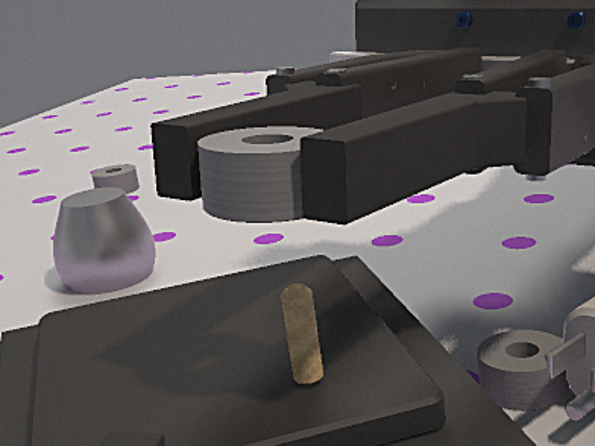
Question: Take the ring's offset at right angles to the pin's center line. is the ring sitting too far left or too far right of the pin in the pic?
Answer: too far left
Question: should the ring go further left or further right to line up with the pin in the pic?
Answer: further right
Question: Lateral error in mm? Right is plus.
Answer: -2 mm
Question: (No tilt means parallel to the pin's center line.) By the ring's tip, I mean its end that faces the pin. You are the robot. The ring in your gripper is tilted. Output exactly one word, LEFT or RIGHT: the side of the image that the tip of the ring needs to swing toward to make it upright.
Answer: RIGHT
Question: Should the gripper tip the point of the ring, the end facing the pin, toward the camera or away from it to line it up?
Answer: Away from it
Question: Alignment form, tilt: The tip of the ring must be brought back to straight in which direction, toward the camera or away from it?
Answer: The tip must be brought back 2° away from the camera.
